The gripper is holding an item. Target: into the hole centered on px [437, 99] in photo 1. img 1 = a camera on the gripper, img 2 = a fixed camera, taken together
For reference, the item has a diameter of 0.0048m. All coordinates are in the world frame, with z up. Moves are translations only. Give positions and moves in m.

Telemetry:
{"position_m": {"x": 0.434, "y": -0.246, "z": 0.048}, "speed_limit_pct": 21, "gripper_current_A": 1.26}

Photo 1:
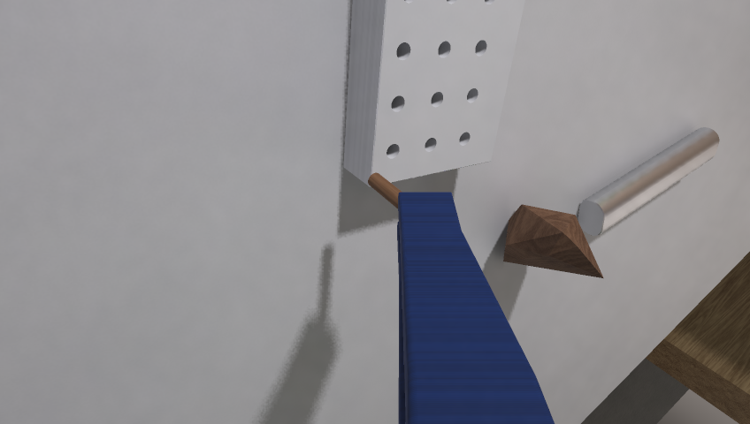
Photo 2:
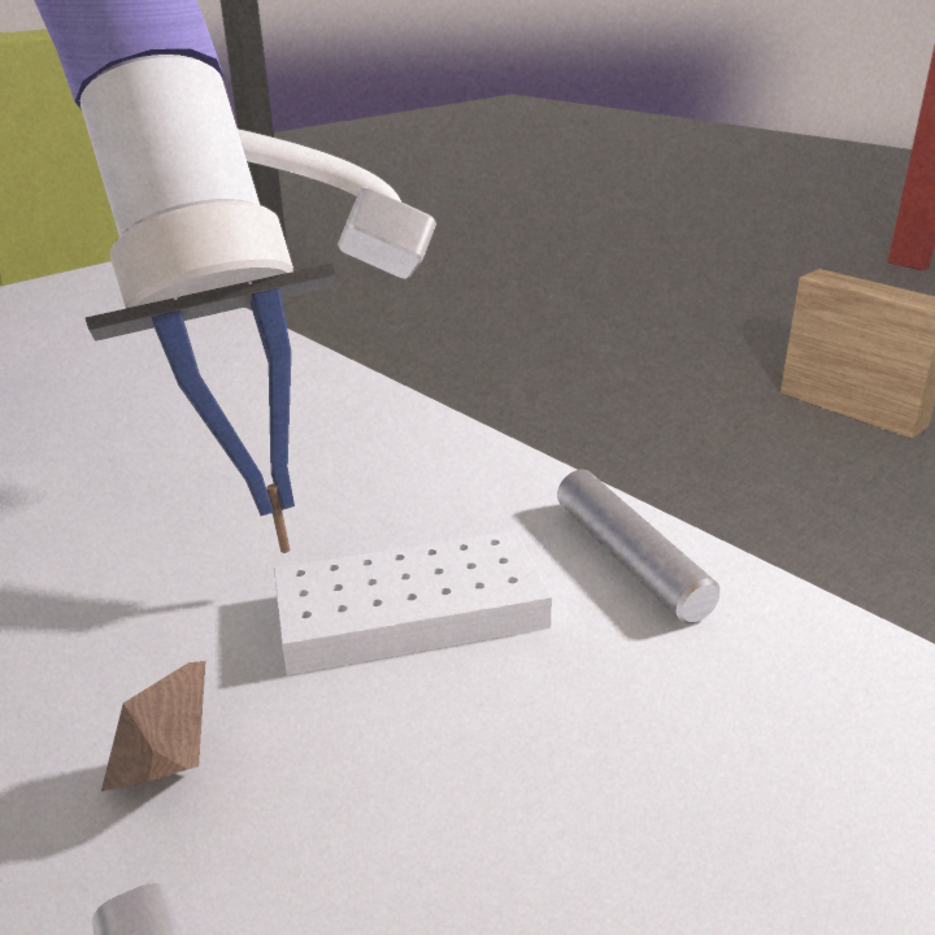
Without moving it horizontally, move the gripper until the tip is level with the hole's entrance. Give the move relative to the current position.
{"x": 0.000, "y": 0.000, "z": -0.007}

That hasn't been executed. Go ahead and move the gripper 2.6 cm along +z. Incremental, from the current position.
{"x": 0.000, "y": 0.000, "z": 0.026}
